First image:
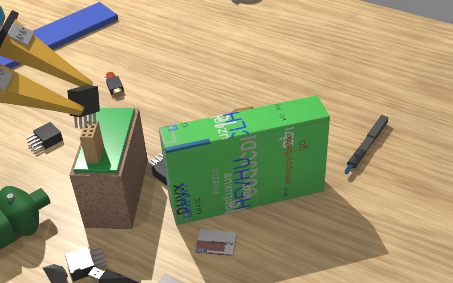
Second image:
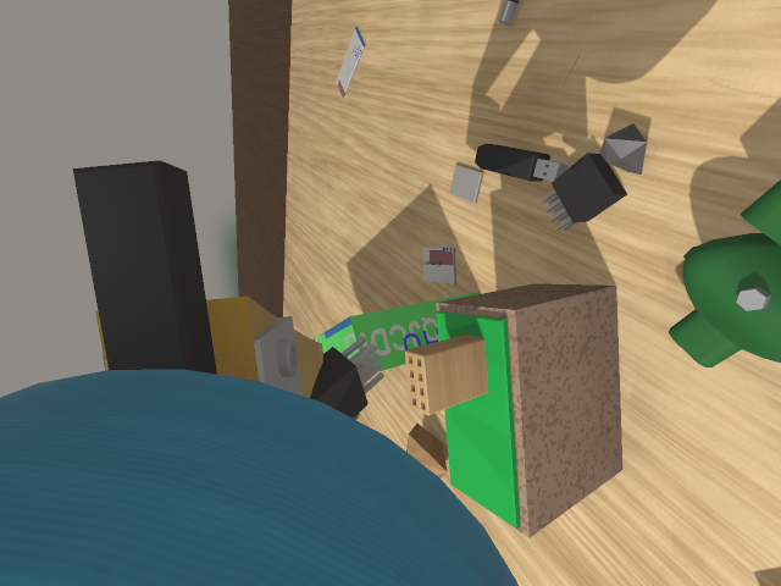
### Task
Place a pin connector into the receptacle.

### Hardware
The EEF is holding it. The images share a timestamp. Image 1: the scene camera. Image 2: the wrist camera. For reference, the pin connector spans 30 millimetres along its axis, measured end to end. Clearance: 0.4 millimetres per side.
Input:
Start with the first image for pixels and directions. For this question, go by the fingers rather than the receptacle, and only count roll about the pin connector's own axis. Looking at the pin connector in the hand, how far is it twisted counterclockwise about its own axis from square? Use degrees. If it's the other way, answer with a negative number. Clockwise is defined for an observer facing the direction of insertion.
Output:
-28

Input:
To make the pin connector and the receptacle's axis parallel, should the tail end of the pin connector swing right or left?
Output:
Left

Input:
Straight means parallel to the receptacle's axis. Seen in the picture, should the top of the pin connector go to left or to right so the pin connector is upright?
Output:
left

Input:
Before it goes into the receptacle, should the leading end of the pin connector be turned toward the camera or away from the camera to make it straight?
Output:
away

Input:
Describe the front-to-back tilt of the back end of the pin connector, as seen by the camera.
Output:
Leaning away from the camera

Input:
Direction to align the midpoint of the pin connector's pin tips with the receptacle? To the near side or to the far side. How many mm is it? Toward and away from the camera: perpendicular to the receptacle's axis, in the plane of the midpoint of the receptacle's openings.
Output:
12.0 mm to the far side

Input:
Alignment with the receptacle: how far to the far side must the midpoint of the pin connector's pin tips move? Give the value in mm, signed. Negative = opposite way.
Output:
12.0

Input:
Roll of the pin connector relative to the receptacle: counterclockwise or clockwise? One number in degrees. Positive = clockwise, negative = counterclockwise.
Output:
28
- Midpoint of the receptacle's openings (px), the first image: (89, 128)
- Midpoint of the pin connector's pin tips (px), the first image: (85, 125)
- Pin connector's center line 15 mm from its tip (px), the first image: (84, 106)
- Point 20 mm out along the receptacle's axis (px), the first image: (84, 109)
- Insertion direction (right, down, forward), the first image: [0.04, 0.73, 0.68]
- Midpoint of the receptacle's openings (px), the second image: (416, 382)
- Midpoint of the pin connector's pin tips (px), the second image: (373, 356)
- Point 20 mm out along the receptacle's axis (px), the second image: (365, 398)
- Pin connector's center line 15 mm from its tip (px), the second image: (338, 386)
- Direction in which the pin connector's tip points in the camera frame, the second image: [0.71, -0.55, 0.44]
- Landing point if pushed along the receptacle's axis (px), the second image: (408, 347)
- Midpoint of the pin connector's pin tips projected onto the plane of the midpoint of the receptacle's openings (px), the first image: (89, 138)
